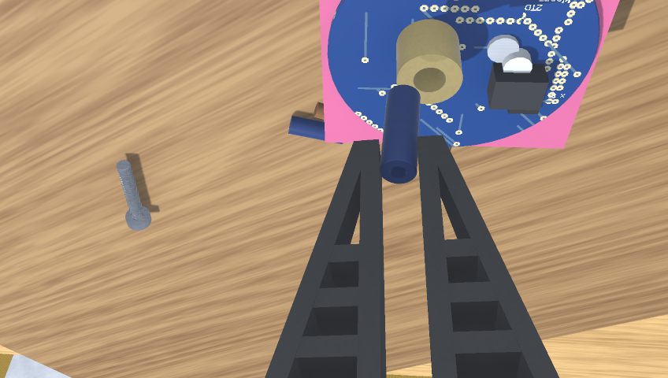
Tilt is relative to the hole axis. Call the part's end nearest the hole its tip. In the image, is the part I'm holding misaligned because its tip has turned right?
Yes
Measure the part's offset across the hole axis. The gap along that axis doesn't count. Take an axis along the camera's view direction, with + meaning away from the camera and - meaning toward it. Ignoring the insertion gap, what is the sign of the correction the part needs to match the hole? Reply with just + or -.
+
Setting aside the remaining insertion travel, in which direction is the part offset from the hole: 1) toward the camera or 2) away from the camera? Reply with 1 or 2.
1
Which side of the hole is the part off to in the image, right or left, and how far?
Left, 5.0 mm
